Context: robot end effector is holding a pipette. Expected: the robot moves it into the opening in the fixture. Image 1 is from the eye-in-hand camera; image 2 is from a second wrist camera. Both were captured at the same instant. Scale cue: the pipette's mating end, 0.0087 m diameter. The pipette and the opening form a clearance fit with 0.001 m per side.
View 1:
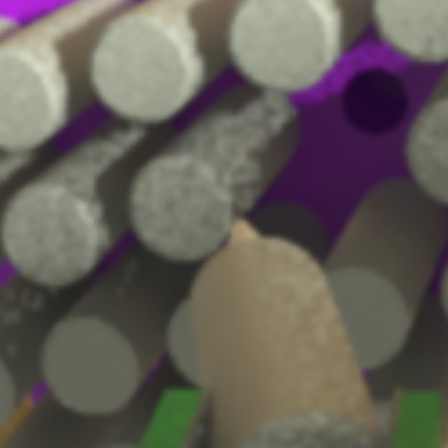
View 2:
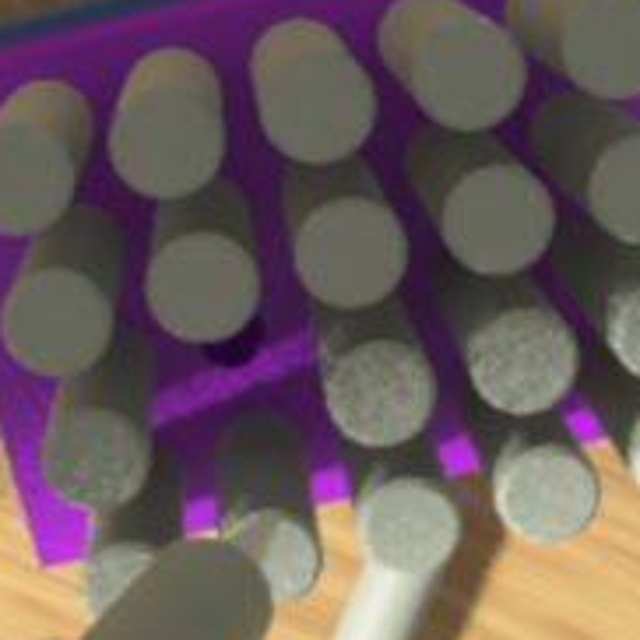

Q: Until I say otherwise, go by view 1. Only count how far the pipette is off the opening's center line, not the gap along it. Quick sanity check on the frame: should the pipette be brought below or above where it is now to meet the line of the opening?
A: Below
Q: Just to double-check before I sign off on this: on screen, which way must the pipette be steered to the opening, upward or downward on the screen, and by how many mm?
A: Downward, 2.1 mm
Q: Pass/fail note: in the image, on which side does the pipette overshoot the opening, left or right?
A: Left
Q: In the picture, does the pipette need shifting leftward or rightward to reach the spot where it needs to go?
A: It needs shifting rightward.
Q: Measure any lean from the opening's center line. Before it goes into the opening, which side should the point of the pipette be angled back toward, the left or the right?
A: It should be angled back toward the right.
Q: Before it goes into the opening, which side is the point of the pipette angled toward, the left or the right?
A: It's angled toward the left.
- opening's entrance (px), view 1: (374, 101)
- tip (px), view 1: (240, 227)
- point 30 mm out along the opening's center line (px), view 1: (338, 152)
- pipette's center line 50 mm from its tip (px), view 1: (285, 400)
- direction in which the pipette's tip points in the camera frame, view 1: [-0.25, -0.31, 0.92]
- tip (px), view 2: (274, 516)
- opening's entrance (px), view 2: (231, 336)
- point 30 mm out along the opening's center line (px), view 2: (235, 394)
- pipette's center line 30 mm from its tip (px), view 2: (194, 617)
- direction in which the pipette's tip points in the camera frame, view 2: [0.25, -0.34, 0.91]
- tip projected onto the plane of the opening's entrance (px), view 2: (256, 349)
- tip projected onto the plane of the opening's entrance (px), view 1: (350, 88)
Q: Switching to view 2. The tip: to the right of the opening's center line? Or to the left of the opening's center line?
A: right
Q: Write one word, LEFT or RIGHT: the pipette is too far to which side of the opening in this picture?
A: RIGHT
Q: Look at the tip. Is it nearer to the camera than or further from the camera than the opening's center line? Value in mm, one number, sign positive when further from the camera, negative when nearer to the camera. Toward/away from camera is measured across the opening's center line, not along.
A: 2.4
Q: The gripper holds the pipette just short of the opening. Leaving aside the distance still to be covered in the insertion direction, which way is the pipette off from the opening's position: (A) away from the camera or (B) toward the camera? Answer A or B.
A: A
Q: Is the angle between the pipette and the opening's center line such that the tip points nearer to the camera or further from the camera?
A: further
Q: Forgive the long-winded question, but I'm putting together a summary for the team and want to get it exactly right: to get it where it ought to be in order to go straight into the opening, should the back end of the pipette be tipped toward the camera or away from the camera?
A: Away
